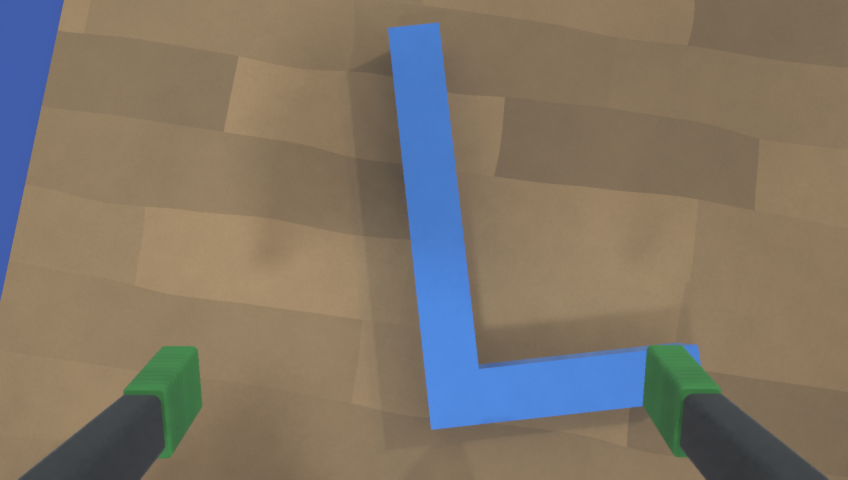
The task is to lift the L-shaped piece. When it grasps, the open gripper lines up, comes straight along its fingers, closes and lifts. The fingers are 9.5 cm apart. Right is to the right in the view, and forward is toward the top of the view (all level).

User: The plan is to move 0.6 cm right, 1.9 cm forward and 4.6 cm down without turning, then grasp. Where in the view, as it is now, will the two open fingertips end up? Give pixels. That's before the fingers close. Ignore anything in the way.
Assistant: (274, 293) and (615, 293)

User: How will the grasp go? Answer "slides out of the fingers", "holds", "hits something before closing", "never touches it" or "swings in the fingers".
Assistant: holds

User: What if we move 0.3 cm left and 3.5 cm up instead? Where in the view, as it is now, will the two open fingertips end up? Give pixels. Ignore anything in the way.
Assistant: (123, 393) and (688, 392)

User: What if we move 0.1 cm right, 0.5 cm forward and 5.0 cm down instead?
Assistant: (258, 347) and (595, 346)

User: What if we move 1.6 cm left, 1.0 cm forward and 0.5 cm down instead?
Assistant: (138, 329) and (565, 328)

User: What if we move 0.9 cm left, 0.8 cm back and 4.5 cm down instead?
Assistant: (215, 395) and (562, 394)

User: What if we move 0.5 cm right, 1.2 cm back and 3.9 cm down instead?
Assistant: (263, 410) and (621, 409)

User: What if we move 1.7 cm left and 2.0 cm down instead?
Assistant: (154, 370) and (548, 370)
